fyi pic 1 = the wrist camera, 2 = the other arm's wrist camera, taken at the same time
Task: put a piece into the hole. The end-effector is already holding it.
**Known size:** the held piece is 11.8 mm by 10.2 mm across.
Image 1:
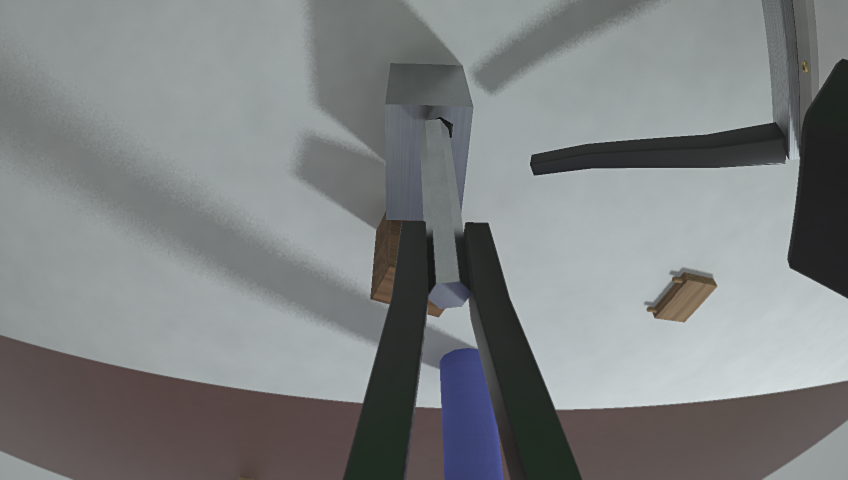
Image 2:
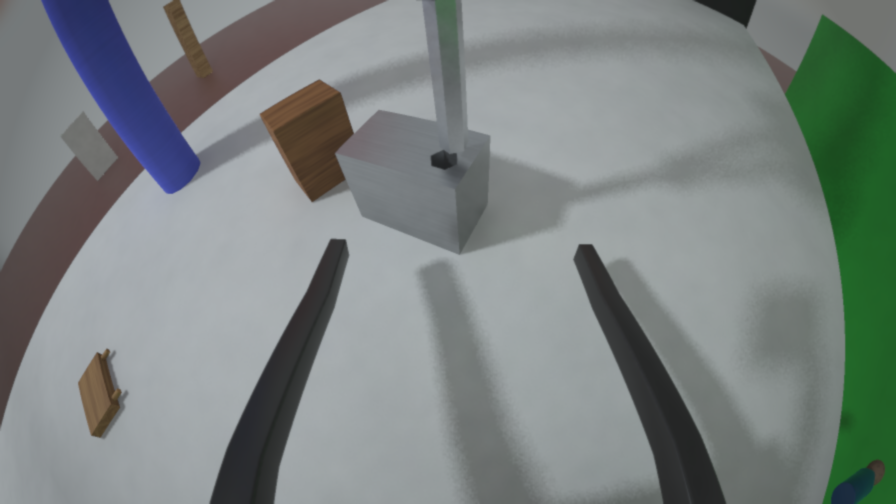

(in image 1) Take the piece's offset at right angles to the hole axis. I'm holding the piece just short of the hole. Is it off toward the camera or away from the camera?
It's off toward the camera.

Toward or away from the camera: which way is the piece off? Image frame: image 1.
Toward the camera

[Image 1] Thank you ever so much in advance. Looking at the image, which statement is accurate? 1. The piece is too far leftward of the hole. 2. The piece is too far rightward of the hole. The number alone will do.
1

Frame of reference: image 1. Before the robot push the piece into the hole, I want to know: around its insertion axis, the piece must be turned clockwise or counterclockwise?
Counterclockwise

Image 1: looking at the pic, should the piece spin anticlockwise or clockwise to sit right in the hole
anticlockwise
